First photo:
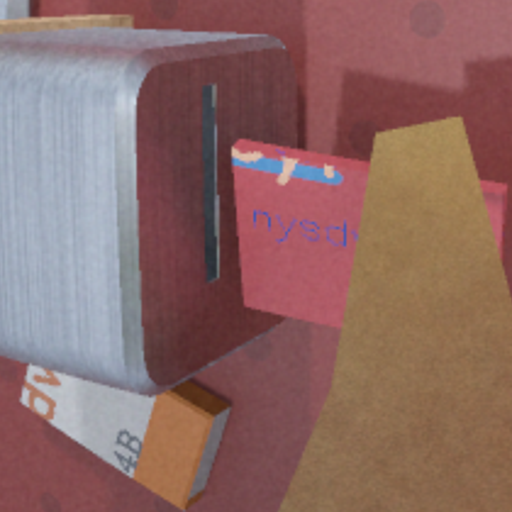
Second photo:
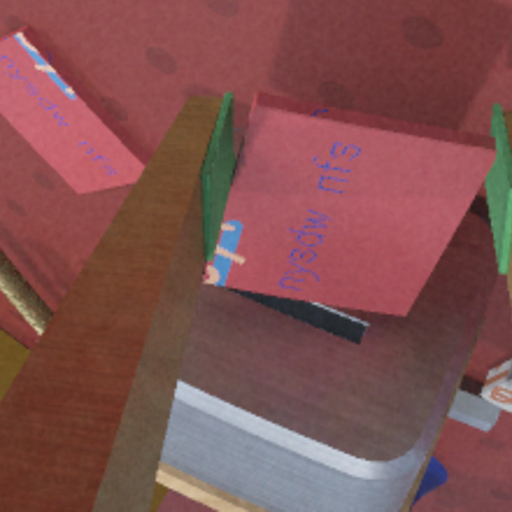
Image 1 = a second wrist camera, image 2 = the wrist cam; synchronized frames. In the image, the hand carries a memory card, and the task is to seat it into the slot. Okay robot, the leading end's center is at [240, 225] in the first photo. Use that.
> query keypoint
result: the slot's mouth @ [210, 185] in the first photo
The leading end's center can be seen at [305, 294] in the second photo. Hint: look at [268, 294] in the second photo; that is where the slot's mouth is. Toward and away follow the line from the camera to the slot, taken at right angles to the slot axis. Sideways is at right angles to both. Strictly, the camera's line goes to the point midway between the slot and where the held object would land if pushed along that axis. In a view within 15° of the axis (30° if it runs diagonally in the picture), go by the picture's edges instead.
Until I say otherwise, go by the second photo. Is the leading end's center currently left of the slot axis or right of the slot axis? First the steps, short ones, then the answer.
Leading end at [305, 294], slot at [268, 294]
Gap along the axis ≈ 4.3 mm
Pushed straight in, it lands at [303, 310]
Its miss has a component of 36.7 px right
Scale that way ≈ 8.36 px/mm
Offset = 36.7 / 8.36 = 4.4 mm
Final answer: right

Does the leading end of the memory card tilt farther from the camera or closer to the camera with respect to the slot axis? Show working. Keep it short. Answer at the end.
Leading end at [305, 294]
30 mm back along its center line: [374, 136]
If it were straight, that would be at [326, 147]
The difference has a component of 18.9 px farther from the camera
At about 8.33 px/mm, that's 18.9 / 8.33 = 2.3 mm
Its tail end leans asin(2.3 / 30) = 4° that way, so its leading end points closer to the camera
Final answer: closer

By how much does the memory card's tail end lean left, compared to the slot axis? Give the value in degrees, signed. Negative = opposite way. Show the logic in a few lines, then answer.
Leading end at [305, 294]
30 mm back along its center line: [374, 136]
If it were straight, that would be at [326, 147]
The difference has a component of 47.2 px right
At about 10.52 px/mm, that's 47.2 / 10.52 = 4.5 mm
Its tail end leans asin(4.5 / 30) = 9° that way, so its leading end points left
Final answer: -9

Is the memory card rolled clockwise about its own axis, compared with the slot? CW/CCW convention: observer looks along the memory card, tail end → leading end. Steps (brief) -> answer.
Across its leading end, its midline runs from [204, 275] to [404, 309]
Matched to the slot, that would run from [214, 248] to [399, 338]
So it's rolled about 20° counterclockwise
Final answer: no

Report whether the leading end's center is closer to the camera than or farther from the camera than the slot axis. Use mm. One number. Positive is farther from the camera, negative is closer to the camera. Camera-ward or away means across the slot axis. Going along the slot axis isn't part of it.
-1.6
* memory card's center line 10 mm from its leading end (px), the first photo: [317, 242]
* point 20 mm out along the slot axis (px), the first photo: [358, 201]
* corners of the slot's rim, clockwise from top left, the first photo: [202, 87], [215, 85], [218, 277], [206, 283]
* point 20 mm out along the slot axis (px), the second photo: [274, 208]
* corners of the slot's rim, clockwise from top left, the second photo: [182, 245], [367, 324], [358, 343], [172, 262]
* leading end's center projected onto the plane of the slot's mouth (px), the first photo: [210, 221]
